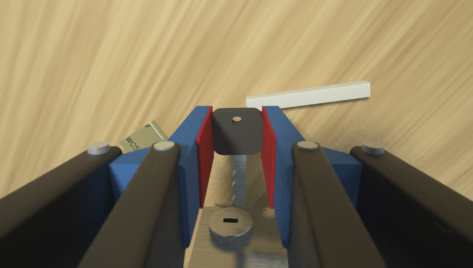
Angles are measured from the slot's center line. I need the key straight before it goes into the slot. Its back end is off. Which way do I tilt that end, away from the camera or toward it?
Away from the camera.
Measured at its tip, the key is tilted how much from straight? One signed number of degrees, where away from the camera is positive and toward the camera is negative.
+8.0°
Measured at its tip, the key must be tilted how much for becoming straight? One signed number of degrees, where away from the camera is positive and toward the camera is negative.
-8.0°
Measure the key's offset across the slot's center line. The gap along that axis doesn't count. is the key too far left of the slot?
no
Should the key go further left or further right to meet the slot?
left
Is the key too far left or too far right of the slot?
right
